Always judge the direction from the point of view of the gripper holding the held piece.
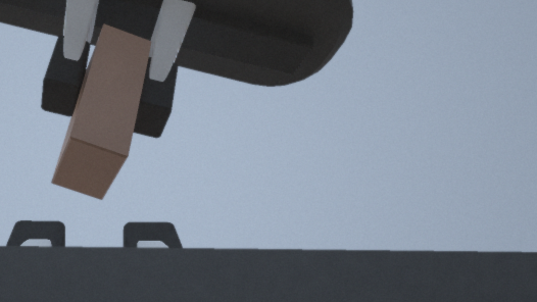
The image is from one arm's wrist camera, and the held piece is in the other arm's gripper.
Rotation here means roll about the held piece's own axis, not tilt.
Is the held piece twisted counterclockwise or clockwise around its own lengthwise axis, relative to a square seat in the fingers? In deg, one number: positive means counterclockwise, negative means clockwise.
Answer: 7.5

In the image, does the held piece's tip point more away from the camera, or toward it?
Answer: toward
